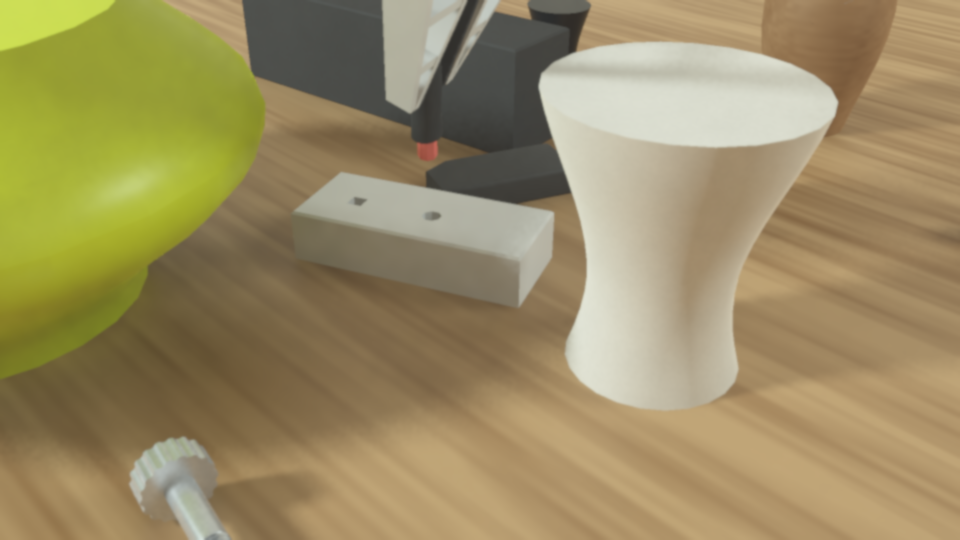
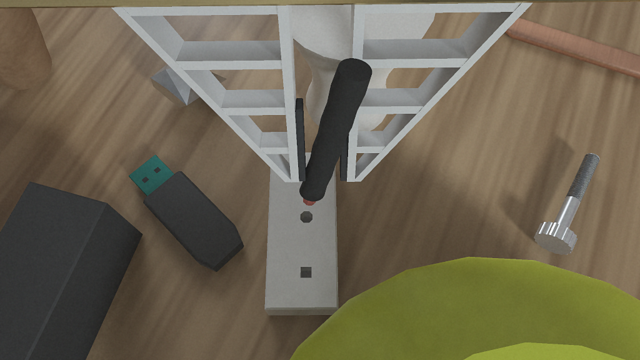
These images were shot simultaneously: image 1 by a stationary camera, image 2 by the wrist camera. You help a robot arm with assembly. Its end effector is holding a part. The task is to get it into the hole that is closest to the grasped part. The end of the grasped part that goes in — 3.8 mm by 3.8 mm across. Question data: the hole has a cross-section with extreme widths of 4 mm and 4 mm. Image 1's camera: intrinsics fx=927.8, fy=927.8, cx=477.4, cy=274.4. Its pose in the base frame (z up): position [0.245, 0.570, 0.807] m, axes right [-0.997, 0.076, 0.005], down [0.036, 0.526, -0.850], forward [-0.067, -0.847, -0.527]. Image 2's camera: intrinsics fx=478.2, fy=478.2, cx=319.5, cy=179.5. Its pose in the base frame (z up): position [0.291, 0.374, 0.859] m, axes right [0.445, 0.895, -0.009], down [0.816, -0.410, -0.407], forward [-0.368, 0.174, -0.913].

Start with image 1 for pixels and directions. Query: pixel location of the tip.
x=427, y=155
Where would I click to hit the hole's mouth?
x=431, y=215
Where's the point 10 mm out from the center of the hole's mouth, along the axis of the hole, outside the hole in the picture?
x=430, y=174
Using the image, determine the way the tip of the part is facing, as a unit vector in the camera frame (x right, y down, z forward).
[-0.01, 0.73, 0.69]
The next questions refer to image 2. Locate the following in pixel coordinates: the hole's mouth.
x=306, y=217
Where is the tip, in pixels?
x=309, y=200
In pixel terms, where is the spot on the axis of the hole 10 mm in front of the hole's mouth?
x=305, y=206
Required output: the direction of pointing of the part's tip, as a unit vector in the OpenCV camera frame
[-0.18, 0.48, 0.86]
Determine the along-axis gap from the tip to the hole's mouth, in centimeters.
1.5 cm
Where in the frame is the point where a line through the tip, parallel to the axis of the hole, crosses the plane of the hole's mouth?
x=310, y=216
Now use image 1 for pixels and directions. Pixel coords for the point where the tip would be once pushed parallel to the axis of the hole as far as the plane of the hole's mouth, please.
x=429, y=218
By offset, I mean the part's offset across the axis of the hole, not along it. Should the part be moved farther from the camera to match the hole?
Yes
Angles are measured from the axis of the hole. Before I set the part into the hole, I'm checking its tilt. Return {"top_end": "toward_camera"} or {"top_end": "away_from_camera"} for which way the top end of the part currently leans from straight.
{"top_end": "toward_camera"}
